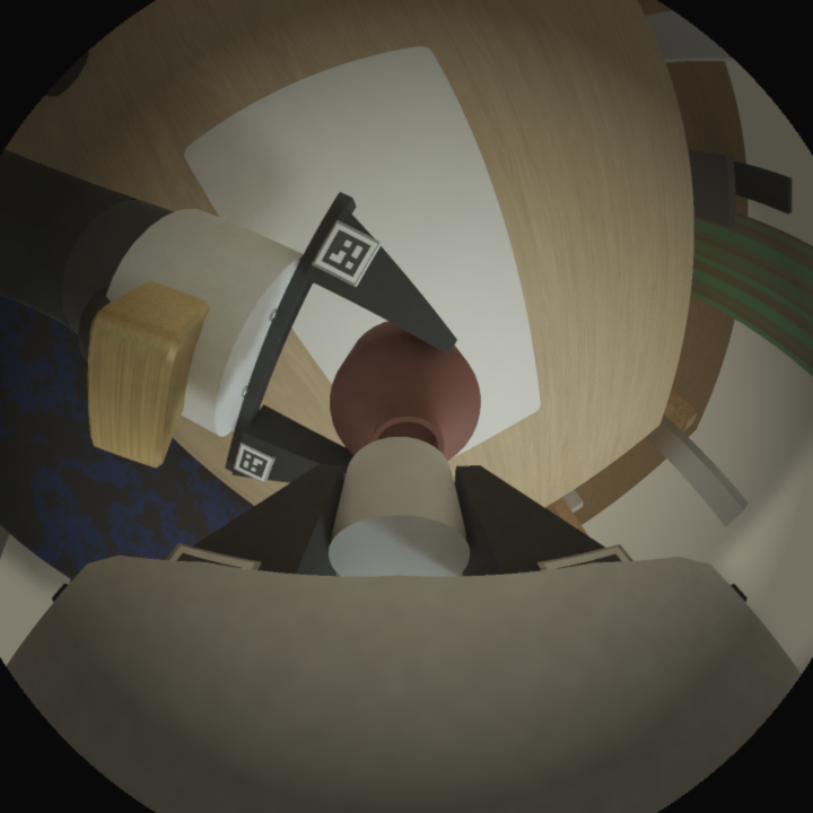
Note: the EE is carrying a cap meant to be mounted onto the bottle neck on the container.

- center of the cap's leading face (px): [399, 481]
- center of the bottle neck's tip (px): [407, 449]
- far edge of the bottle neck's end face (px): [407, 478]
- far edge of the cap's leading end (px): [400, 517]
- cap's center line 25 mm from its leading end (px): [399, 549]
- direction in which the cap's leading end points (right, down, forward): [-0.02, -0.42, 0.91]
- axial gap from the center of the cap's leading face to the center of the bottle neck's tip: 21.7 mm
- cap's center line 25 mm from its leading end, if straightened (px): [399, 549]
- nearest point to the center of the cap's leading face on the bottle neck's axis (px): [408, 489]
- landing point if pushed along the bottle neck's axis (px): [399, 442]
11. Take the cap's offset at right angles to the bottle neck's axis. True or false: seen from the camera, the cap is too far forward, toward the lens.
True
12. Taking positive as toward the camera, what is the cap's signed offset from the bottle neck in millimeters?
+3.0 mm
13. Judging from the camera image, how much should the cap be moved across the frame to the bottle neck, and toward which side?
2.7 mm toward the right
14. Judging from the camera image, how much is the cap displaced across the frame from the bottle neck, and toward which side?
2.7 mm toward the left
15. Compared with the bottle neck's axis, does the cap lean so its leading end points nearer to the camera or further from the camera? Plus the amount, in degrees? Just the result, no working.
0.0°
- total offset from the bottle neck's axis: 4.0 mm
